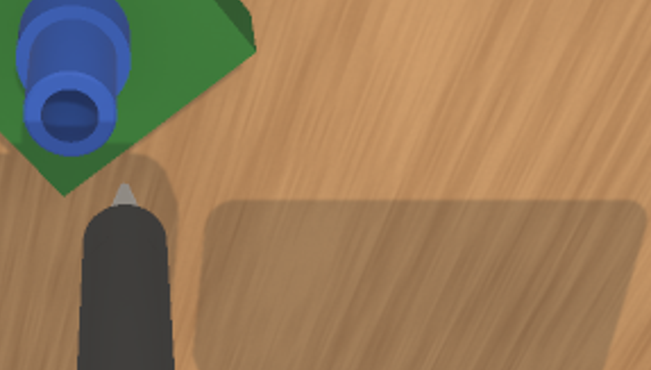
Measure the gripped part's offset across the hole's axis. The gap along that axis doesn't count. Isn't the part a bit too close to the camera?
No
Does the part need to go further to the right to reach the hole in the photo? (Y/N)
N
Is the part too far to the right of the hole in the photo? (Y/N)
Y
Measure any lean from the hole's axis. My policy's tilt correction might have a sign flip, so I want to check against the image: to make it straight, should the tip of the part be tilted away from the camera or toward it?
The tip should be tilted toward the camera.
